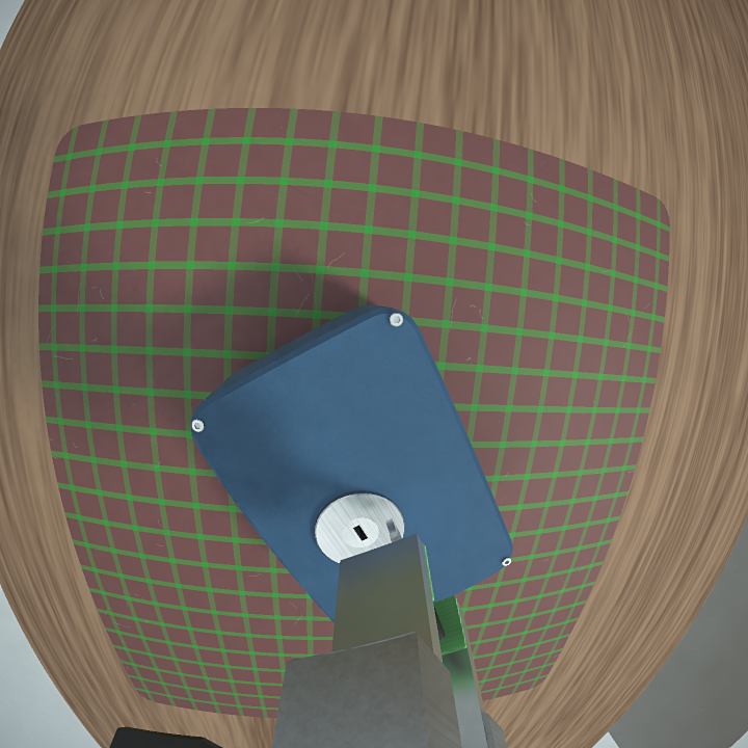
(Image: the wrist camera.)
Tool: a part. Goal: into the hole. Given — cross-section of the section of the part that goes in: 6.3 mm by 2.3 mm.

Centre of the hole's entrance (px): (360, 533)
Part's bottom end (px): (390, 521)
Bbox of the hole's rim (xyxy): [352, 524, 368, 541]
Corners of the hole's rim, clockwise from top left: (352, 527), (359, 524), (368, 538), (361, 541)
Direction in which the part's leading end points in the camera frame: [-0.16, -0.23, 0.96]
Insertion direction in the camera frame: [-0.15, -0.20, 0.97]
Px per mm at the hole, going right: 3.0
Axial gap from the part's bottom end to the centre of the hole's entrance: 6 mm
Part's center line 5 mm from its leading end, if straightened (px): (393, 530)
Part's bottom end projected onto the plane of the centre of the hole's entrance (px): (387, 511)
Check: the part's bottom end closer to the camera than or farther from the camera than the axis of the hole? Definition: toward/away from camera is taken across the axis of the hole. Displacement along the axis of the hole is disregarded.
Closer
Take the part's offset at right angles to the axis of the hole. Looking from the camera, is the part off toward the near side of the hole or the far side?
Near side
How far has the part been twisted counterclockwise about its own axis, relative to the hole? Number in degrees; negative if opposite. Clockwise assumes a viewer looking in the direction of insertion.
0
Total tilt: 2°
